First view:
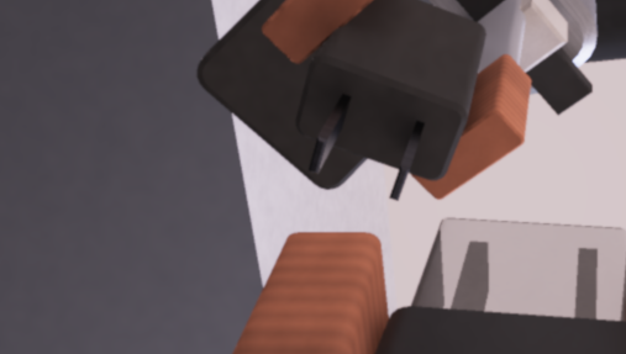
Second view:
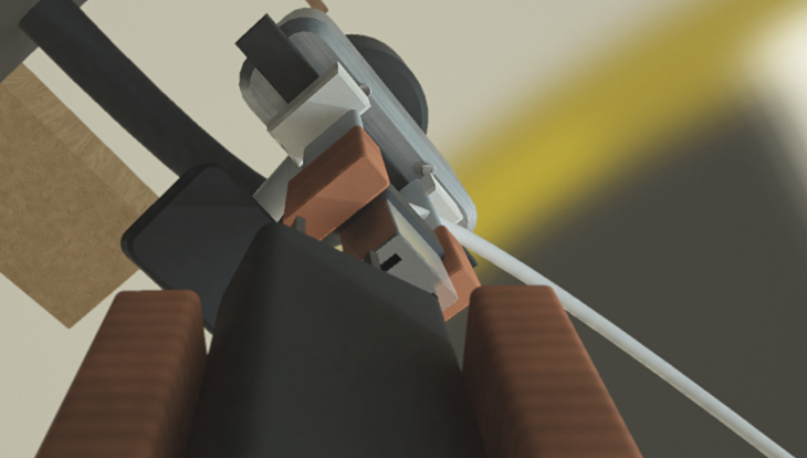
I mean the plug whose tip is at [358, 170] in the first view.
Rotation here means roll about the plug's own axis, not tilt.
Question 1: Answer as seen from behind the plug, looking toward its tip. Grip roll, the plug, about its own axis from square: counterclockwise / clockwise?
Clockwise
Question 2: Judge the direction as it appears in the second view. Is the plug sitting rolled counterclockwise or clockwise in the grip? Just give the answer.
Clockwise
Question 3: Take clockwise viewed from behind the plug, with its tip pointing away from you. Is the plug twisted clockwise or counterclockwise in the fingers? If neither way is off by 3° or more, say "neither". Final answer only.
Clockwise
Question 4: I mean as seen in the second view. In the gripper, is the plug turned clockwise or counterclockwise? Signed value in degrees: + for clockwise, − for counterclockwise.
29
